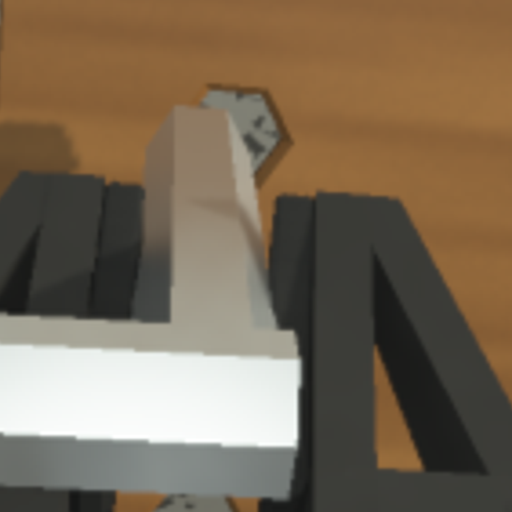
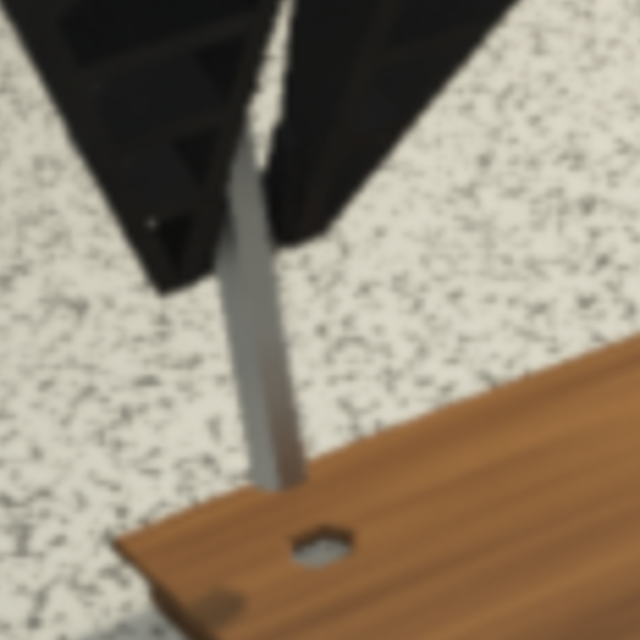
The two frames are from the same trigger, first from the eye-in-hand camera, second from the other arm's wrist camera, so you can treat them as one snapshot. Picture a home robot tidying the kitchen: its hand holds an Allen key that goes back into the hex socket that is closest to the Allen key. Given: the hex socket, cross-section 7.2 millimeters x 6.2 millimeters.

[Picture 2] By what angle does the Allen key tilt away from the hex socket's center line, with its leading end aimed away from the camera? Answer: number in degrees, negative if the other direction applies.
-5.0
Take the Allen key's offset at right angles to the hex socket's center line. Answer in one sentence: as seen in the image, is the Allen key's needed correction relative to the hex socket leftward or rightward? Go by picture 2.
Its needed correction is rightward.
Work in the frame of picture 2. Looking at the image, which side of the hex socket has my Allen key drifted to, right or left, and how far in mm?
Left, 2.7 mm
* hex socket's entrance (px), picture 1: x=231, y=138
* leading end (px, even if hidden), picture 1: x=197, y=149
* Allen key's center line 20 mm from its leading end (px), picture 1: x=201, y=238
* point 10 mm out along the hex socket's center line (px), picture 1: x=229, y=186
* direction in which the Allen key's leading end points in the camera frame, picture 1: [-0.05, -0.19, 0.98]
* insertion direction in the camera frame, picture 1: [-0.02, -0.27, 0.96]
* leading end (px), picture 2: x=282, y=481
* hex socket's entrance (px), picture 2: x=319, y=545
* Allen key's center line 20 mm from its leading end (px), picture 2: x=251, y=303
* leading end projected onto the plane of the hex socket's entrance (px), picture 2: x=293, y=546
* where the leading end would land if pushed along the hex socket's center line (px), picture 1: x=200, y=112
